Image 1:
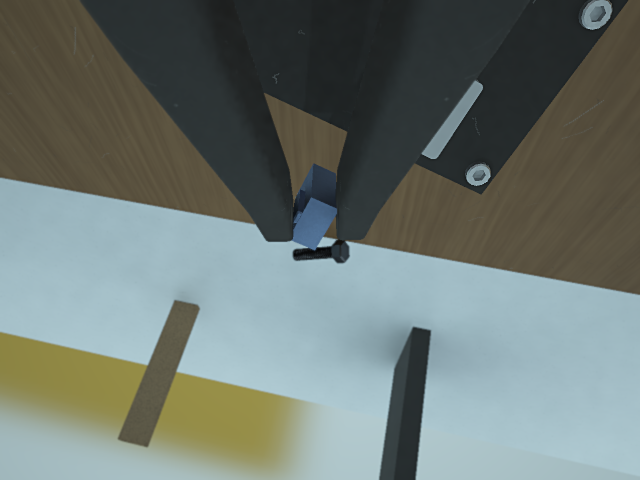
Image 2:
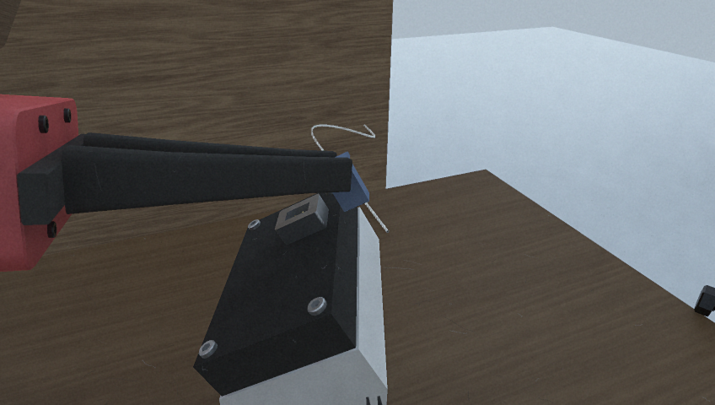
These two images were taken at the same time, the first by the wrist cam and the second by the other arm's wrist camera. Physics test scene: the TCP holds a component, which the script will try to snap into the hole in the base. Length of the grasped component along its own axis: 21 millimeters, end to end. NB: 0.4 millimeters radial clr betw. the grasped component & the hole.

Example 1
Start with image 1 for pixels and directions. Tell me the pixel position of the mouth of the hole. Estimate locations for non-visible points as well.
(430, 110)
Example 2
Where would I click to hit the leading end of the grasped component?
(315, 184)
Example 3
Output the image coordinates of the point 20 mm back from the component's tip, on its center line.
(313, 223)
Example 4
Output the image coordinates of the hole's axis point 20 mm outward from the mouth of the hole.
(447, 141)
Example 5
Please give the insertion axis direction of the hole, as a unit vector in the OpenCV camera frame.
[0.02, -0.55, 0.83]
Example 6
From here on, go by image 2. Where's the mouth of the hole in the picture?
(297, 211)
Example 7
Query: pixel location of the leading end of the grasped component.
(357, 202)
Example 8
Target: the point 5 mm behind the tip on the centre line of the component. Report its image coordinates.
(351, 193)
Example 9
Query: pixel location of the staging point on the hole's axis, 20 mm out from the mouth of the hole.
(273, 176)
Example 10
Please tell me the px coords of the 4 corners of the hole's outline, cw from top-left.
(287, 212), (309, 202), (307, 210), (284, 220)
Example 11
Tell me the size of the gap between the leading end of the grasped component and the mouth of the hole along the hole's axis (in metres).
0.0002 m
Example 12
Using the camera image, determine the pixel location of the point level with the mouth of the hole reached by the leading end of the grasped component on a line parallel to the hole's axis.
(357, 203)
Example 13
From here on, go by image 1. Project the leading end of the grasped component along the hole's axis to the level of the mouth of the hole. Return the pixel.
(315, 184)
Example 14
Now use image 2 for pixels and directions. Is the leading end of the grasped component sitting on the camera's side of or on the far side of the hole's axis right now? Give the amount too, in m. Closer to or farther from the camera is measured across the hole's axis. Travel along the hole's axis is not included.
Camera's side, 0.0263 m
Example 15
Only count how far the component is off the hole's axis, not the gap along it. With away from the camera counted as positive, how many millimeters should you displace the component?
26.3 mm
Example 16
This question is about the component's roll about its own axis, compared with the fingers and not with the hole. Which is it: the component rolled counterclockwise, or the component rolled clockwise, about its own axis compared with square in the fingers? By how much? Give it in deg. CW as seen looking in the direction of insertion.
Clockwise, 27.1°
